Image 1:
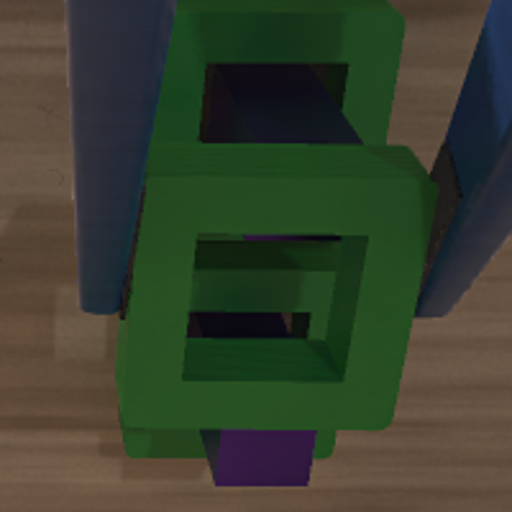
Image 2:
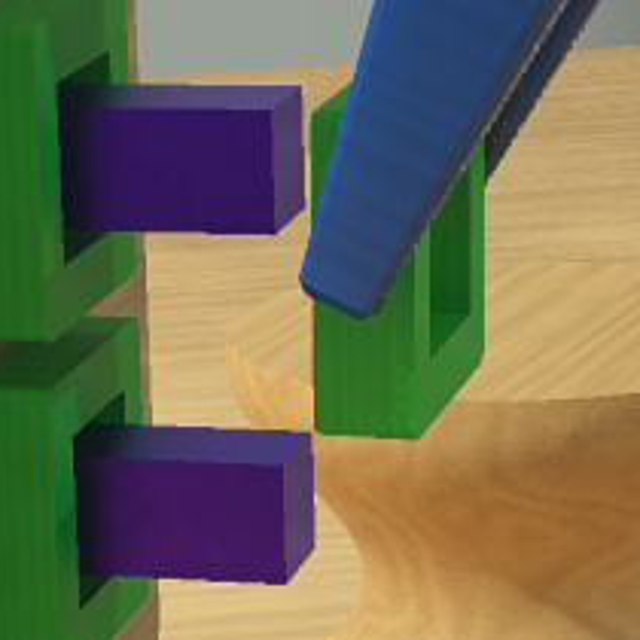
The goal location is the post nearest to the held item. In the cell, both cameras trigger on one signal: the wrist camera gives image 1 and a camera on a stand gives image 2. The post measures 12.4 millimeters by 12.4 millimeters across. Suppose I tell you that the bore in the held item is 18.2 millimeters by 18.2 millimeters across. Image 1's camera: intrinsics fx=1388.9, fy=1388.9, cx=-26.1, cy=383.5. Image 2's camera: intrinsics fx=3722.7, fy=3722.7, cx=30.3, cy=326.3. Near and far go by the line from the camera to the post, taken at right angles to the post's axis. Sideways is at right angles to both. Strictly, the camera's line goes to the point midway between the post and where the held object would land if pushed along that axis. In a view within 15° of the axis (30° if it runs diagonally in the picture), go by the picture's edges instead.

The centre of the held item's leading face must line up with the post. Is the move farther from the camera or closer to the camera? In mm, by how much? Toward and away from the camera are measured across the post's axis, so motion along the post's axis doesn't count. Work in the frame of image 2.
Farther, 4.4 mm
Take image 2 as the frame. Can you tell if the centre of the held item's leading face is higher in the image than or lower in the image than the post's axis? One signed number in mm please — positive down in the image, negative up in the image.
7.6
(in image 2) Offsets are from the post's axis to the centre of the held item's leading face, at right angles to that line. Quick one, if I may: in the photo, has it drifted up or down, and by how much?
Down, 7.6 mm
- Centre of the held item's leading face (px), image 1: [257, 270]
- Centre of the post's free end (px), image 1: [302, 192]
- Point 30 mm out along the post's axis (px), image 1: [367, 311]
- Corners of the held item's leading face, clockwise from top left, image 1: [131, 140], [415, 144], [370, 386], [113, 383]
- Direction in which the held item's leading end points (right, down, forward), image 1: [0.00, -0.52, 0.85]
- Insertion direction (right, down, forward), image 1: [-0.01, -0.51, 0.86]
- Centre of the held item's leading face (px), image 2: [350, 239]
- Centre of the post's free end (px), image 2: [288, 159]
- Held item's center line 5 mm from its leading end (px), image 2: [401, 241]
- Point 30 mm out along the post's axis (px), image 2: [595, 165]
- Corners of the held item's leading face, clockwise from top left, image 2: [308, 111], [386, 52], [388, 355], [313, 438]
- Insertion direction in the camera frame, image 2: [-0.95, -0.03, 0.31]
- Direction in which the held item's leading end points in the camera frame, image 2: [-0.95, -0.05, 0.31]
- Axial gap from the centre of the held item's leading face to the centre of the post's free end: 7.4 mm
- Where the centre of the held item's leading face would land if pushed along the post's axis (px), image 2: [275, 238]
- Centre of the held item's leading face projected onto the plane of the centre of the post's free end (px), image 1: [245, 243]
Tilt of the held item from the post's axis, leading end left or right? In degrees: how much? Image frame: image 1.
Right, 1°
